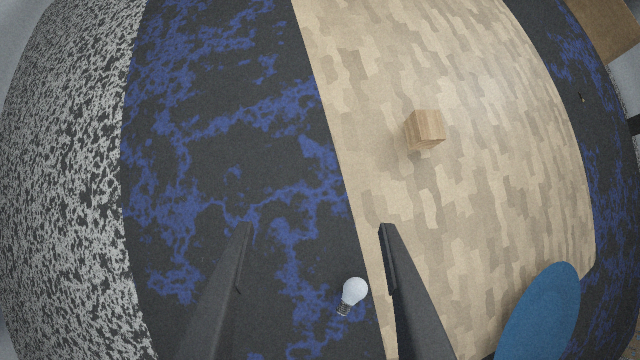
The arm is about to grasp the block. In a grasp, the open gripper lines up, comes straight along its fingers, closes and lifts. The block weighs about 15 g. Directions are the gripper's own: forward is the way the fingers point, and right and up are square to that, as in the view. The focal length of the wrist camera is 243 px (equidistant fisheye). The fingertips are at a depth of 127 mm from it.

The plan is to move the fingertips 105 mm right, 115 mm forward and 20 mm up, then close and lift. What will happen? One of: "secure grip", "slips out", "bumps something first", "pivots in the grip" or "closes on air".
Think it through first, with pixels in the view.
Open fingertips: (397, 108) and (460, 115)
Their height above the table: 28 mm
Way in: clear.
The fingers overlap it by 10 mm from their tips.
Width at the pads: 26 mm
Once gripped, the pads press on it head-on.
Weight: about 15 g
Center of mass: (423, 130)
The pads can hold that.
Answer: secure grip

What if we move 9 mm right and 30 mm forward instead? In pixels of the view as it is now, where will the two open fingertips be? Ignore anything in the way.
(276, 188) and (384, 189)

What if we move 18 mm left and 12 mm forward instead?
(228, 208) and (344, 210)

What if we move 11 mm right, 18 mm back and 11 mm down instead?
(271, 265) and (398, 264)
